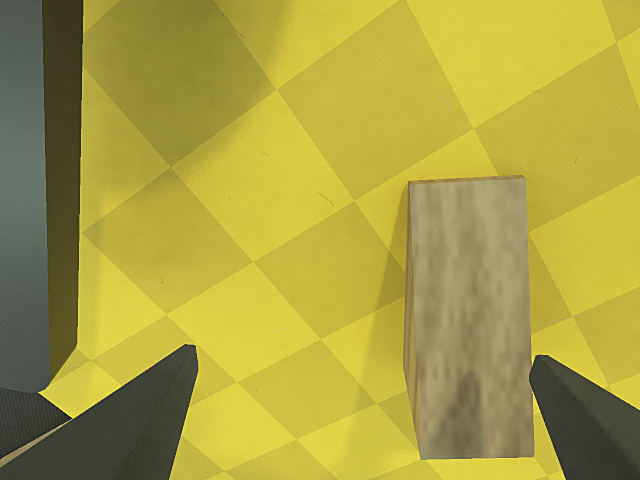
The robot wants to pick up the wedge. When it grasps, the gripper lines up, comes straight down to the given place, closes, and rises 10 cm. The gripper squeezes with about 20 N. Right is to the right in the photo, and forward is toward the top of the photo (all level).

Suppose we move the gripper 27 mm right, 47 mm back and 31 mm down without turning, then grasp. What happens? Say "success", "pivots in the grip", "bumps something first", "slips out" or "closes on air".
success
